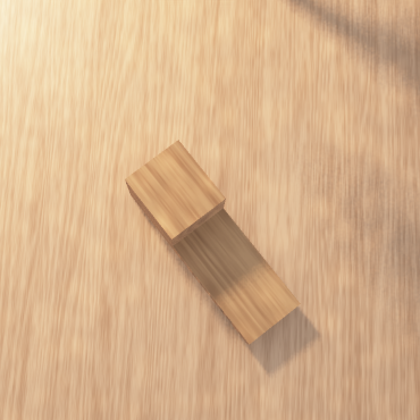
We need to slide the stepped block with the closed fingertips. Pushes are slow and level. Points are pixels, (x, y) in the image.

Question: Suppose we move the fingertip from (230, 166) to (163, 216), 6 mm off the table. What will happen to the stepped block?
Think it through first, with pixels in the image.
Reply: In the image, it goes mostly left.
The center of mass is at (197, 225).
The push's line passes above the center of mass.
Pushing left, above the center of mass, turns it counterclockwise.
Answer: It slides, and turns counterclockwise by about 25° (seen from above).
